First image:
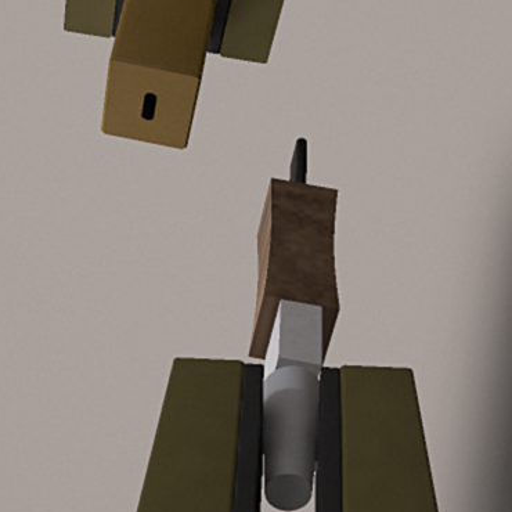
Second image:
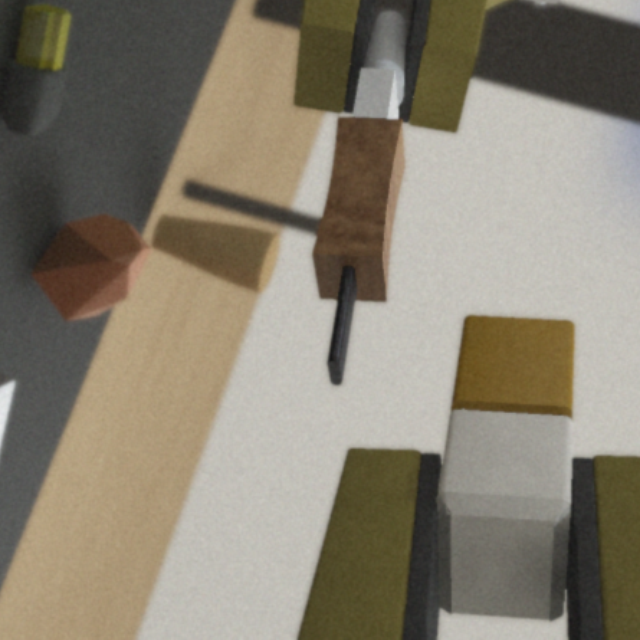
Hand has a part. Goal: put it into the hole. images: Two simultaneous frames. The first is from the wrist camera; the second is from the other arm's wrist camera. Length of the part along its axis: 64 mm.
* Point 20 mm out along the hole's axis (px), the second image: (526, 277)
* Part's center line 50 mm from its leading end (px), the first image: (291, 395)
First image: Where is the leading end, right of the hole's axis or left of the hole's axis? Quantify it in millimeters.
Right, 23.0 mm
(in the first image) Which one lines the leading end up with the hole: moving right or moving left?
Left
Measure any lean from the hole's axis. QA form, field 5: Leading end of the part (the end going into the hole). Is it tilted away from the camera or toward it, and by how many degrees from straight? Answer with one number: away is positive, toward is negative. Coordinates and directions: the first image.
18°
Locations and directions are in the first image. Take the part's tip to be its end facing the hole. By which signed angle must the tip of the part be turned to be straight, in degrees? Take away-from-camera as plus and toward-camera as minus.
-18°
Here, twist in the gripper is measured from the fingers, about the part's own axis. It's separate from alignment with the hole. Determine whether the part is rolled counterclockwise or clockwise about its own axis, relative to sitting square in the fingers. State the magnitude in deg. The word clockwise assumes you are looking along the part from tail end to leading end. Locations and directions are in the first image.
Clockwise, 10°
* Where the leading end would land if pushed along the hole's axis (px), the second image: (333, 379)
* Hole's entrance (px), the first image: (149, 106)
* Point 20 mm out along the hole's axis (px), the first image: (124, 216)
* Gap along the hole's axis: 1.0 mm
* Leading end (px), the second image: (334, 373)
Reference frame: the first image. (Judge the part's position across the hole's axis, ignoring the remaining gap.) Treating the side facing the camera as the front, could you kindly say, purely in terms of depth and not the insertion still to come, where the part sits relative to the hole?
Behind it
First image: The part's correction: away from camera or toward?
Toward the camera.
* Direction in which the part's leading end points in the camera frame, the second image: [-0.07, 0.77, -0.63]
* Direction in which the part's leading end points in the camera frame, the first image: [0.09, -0.56, 0.82]
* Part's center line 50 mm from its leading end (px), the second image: (380, 90)
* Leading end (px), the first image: (298, 153)
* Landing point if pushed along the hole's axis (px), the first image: (299, 148)
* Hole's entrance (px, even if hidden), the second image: (517, 372)
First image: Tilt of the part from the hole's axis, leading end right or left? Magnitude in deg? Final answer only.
Left, 1°
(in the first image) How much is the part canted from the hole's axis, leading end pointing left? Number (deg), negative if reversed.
+1
